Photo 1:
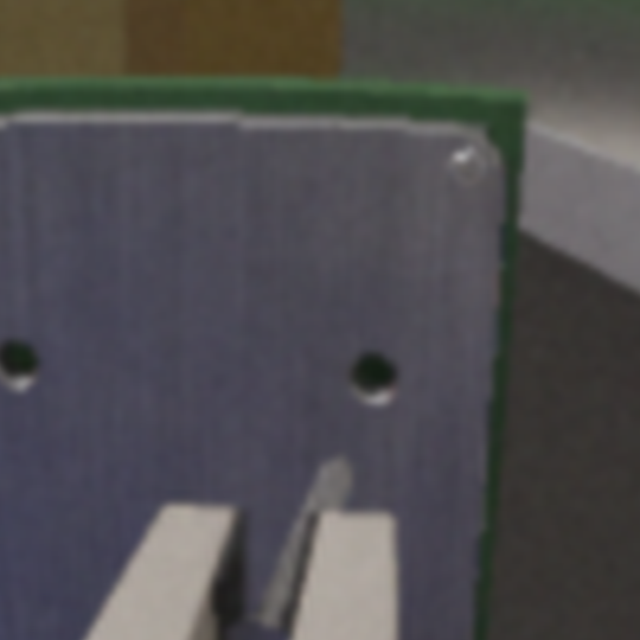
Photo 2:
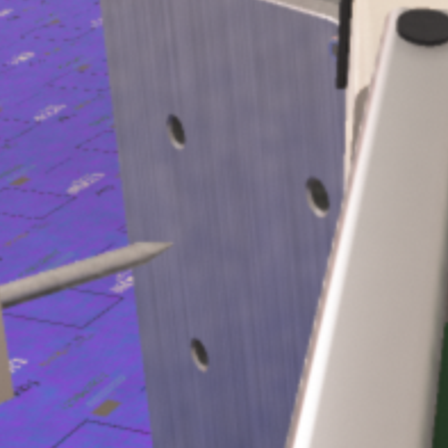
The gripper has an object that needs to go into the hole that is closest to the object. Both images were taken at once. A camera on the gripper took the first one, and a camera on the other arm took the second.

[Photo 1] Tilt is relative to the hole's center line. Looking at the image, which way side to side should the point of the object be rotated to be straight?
Left
